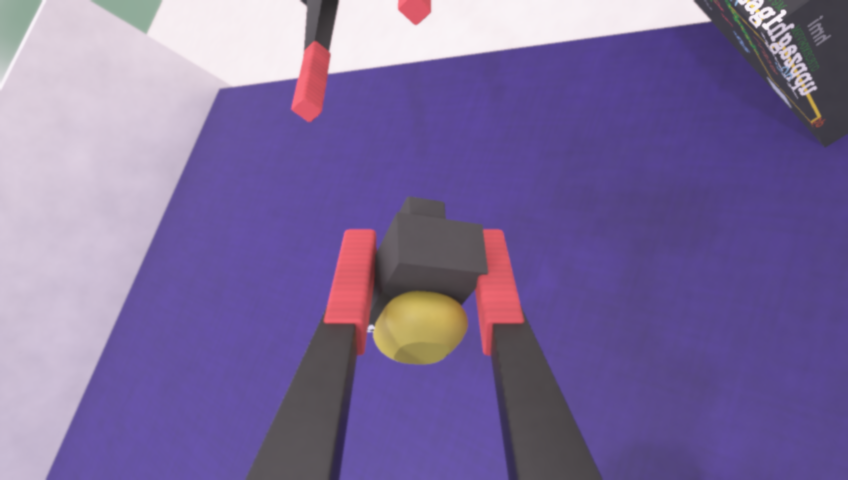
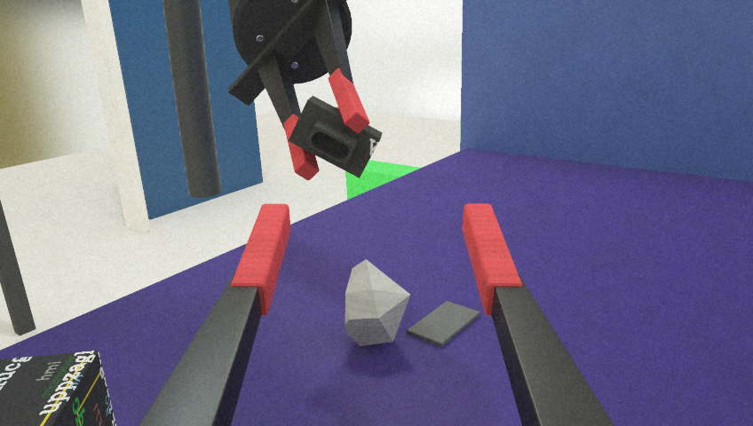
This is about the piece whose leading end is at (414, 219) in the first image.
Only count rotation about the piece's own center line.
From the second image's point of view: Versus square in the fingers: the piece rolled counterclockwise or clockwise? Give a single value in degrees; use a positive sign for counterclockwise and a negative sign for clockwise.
+18

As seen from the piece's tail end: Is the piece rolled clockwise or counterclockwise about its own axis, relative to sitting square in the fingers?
Clockwise

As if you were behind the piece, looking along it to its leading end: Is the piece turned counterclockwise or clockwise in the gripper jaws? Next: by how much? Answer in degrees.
Clockwise, 18 deg

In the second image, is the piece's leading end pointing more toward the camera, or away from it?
Toward
